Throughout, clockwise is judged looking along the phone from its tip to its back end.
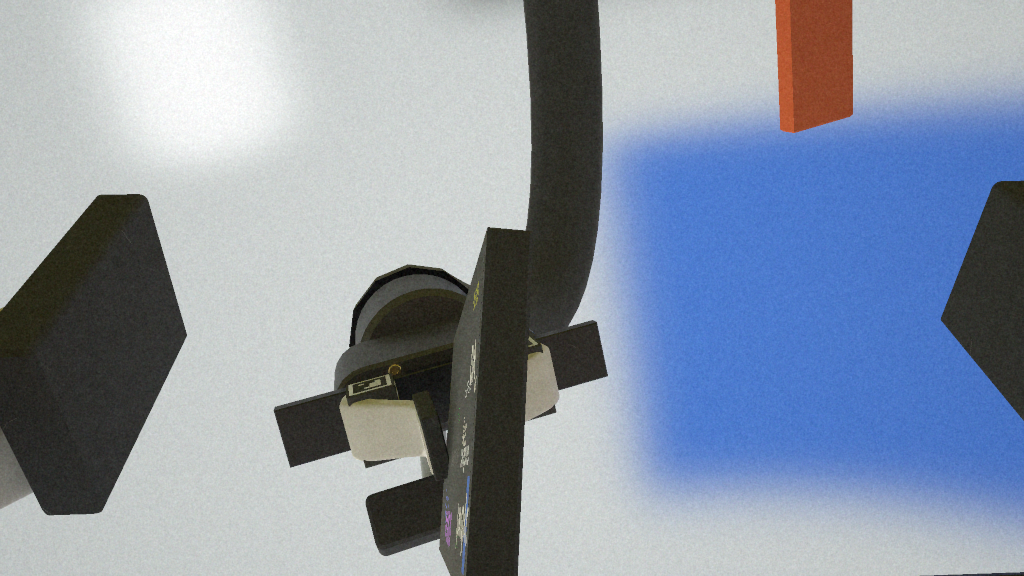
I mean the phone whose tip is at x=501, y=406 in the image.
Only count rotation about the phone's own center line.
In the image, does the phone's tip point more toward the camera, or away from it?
toward

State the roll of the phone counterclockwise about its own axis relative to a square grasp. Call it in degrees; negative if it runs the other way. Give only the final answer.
-19
